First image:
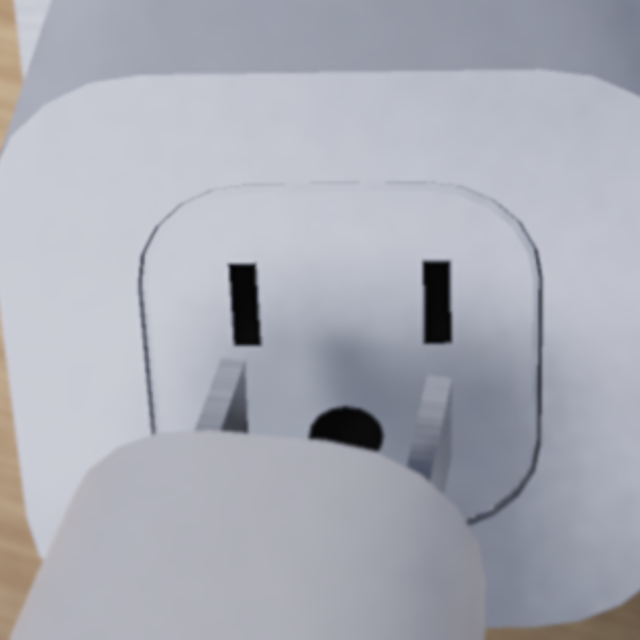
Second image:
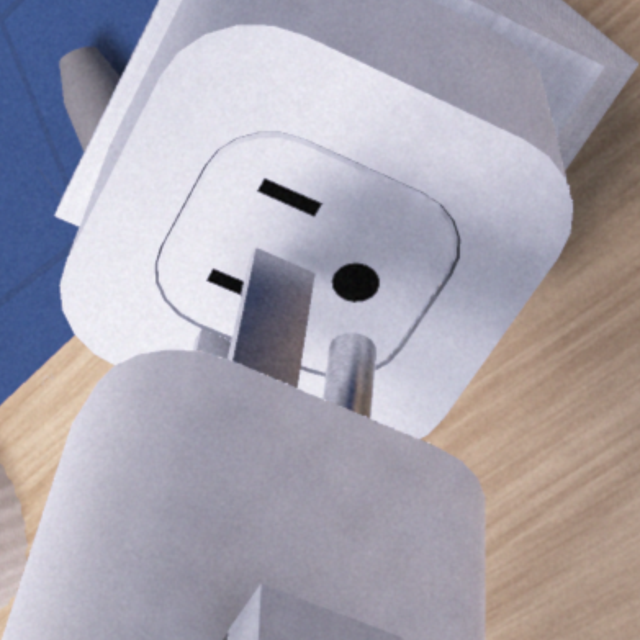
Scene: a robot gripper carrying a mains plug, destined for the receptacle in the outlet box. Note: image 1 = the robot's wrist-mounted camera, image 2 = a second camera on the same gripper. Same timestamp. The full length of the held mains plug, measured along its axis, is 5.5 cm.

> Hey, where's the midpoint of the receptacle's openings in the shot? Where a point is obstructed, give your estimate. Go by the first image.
[343, 366]
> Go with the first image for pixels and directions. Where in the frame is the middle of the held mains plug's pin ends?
[339, 470]
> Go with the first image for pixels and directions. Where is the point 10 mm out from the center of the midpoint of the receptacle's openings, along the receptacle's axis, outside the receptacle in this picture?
[338, 462]
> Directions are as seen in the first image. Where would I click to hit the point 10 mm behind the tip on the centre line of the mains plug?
[309, 581]
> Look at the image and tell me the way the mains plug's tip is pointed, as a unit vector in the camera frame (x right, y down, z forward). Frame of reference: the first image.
[0.14, -0.47, 0.87]
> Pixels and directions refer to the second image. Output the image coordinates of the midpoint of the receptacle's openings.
[306, 261]
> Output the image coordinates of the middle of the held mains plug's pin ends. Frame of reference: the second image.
[301, 323]
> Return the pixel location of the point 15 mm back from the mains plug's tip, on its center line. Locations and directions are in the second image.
[282, 443]
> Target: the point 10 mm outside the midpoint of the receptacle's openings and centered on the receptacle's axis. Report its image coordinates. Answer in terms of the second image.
[301, 319]
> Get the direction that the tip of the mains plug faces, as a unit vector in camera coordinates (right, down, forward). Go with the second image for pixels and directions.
[0.06, -0.58, 0.81]
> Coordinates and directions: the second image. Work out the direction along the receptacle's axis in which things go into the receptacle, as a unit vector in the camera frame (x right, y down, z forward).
[0.00, -0.47, 0.88]
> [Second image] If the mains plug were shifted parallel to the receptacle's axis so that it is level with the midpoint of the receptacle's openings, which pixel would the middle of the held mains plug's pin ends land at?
[306, 261]
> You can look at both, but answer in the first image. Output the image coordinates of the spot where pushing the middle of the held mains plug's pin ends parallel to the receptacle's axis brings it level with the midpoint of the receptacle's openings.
[344, 365]
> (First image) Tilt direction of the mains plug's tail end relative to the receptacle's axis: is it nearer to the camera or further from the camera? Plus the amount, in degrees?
1 deg further
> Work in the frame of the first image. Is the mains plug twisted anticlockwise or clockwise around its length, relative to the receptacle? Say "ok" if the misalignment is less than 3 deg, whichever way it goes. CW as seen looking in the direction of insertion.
ok
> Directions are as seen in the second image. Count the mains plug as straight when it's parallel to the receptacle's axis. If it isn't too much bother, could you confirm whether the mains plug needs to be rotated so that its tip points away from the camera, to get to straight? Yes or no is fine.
Yes
